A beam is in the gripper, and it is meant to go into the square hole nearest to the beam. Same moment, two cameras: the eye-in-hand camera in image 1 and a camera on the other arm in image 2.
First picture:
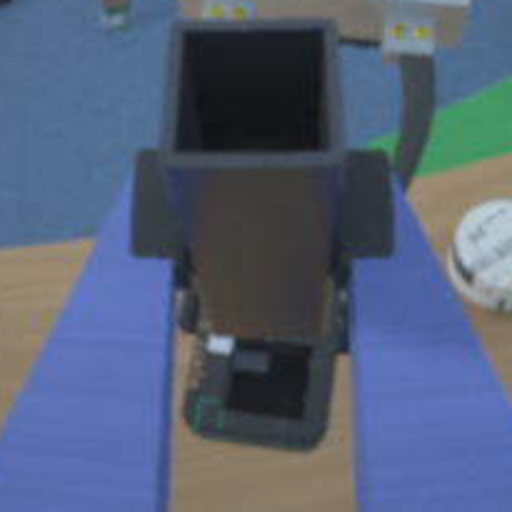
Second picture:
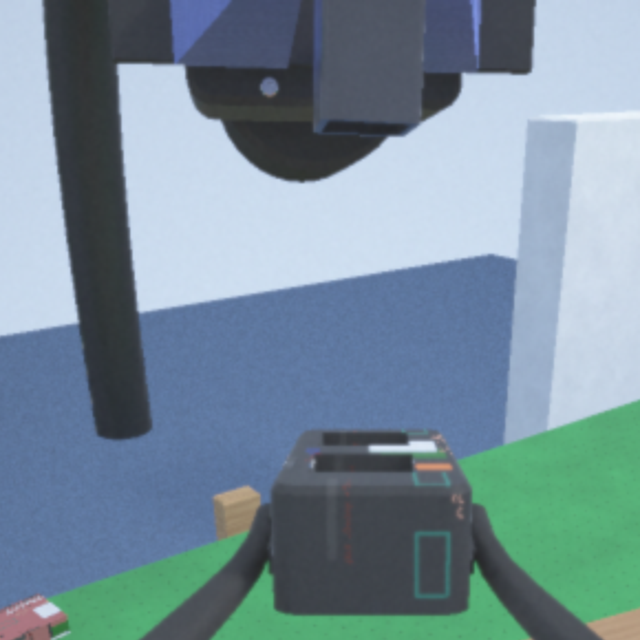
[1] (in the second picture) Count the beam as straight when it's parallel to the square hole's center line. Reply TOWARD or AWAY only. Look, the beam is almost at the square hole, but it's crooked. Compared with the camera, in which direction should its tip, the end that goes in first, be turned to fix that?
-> TOWARD
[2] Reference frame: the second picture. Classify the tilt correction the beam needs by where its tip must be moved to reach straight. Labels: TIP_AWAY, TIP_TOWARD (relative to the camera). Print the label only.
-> TIP_TOWARD
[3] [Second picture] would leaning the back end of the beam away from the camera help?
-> yes
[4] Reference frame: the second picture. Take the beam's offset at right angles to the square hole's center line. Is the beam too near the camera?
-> Yes
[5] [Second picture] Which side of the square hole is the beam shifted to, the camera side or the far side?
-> The camera side, 5.4 mm.
